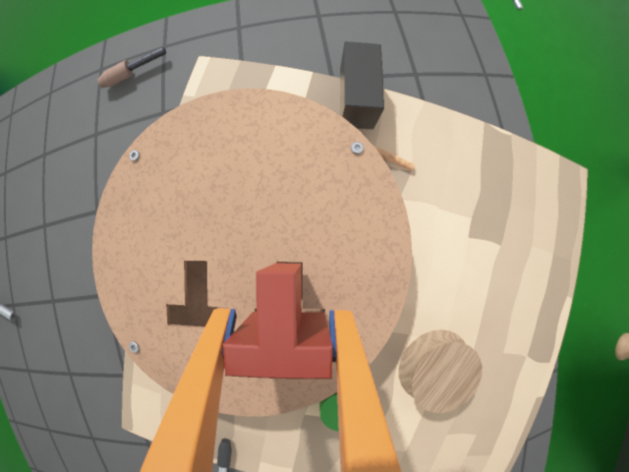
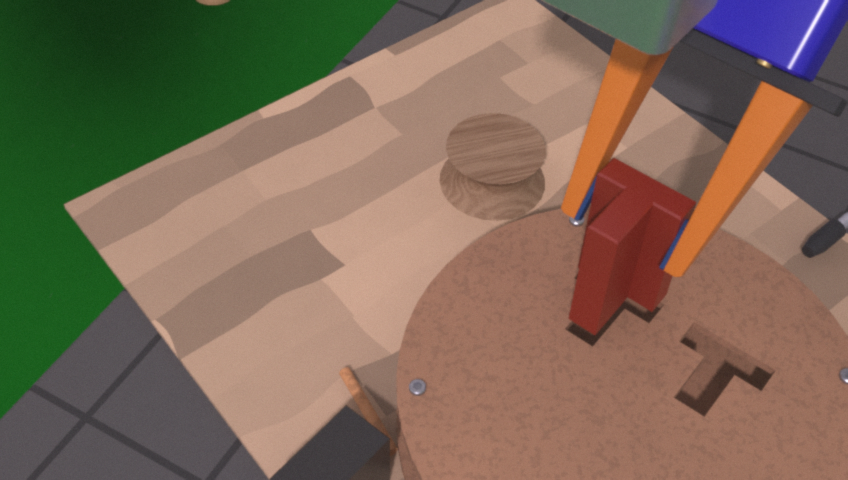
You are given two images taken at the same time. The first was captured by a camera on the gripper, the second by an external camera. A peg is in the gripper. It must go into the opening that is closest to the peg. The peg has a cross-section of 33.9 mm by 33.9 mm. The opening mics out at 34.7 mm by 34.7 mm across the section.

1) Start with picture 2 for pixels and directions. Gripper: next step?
It's lined up and straight, so guide it straight in.
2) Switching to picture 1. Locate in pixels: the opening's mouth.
[289, 297]
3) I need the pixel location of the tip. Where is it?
[288, 299]
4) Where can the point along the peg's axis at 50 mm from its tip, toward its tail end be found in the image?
[277, 324]
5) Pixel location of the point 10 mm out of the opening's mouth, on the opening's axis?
[288, 300]
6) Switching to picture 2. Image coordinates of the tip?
[605, 300]
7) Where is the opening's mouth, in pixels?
[603, 309]
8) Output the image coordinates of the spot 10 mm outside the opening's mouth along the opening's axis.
[607, 293]
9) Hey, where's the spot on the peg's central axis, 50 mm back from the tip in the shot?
[627, 214]
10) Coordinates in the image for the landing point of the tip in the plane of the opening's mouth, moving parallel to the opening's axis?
[603, 309]
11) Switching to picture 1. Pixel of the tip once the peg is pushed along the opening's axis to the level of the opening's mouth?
[289, 297]
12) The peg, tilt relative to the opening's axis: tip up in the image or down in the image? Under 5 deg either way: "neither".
neither
